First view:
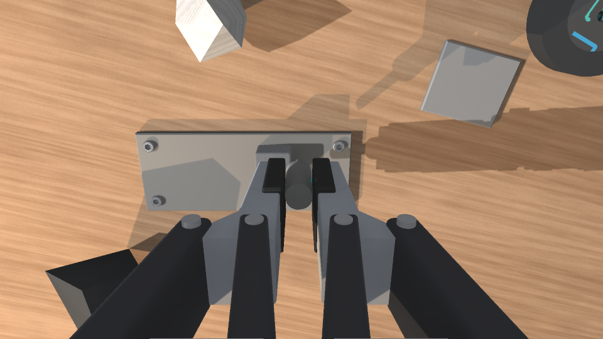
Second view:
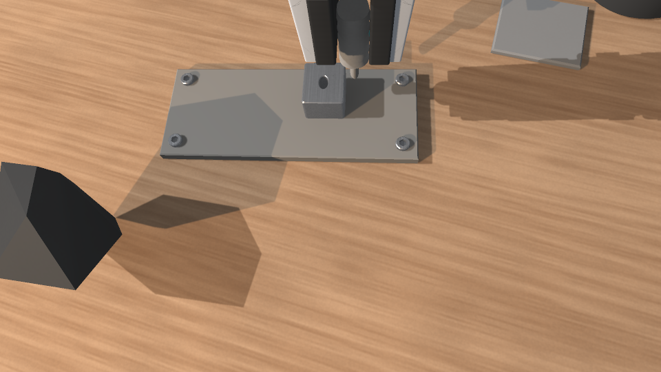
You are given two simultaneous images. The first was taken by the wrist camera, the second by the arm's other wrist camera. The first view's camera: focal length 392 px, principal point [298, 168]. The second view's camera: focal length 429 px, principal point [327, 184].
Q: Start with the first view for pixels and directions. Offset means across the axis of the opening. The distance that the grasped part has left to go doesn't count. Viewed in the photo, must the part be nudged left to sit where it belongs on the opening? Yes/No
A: Yes

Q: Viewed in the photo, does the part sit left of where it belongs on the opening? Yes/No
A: No

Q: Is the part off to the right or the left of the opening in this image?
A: The right

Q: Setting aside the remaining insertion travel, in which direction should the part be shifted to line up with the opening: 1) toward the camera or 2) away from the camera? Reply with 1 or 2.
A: 2

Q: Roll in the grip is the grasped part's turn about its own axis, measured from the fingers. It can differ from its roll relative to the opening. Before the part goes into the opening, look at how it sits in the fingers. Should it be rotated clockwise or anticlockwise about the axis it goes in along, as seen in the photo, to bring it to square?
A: It should be rotated clockwise.

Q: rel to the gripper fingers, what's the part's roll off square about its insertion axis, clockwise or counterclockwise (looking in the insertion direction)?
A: counterclockwise

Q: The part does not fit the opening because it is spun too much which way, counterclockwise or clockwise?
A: counterclockwise

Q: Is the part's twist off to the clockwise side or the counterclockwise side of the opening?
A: counterclockwise

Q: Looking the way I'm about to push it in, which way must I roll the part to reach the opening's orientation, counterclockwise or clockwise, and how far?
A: Clockwise, 8°.
